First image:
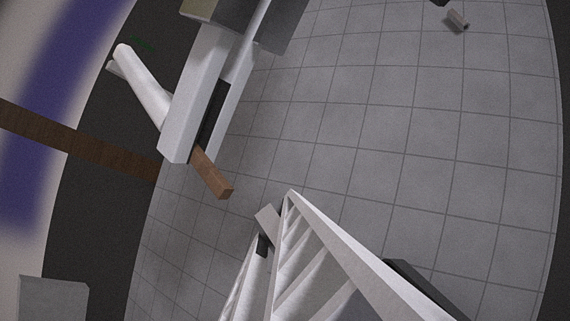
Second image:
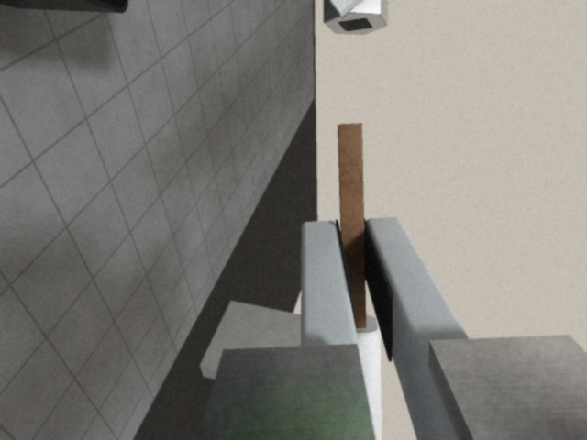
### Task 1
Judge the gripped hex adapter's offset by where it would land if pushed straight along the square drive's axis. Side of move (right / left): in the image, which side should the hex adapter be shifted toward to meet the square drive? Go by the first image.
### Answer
Left
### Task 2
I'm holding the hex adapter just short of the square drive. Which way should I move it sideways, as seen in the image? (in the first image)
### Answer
Left.
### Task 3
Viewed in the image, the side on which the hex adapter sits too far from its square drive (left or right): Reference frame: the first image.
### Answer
Right
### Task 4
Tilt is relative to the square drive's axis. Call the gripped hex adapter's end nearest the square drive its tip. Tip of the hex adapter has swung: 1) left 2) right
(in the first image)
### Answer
2
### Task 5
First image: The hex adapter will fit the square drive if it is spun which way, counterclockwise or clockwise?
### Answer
counterclockwise
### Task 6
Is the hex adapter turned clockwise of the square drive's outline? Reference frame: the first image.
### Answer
Yes.
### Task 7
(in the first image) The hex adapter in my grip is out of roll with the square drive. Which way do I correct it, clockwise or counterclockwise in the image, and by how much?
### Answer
Counterclockwise, by 18°.
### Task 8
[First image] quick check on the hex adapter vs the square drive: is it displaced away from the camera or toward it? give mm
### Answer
toward the camera, 7 mm
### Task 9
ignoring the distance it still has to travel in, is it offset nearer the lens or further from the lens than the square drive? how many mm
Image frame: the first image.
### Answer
nearer the lens, 7 mm
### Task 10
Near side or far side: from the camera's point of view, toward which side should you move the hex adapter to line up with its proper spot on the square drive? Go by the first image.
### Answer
Far side
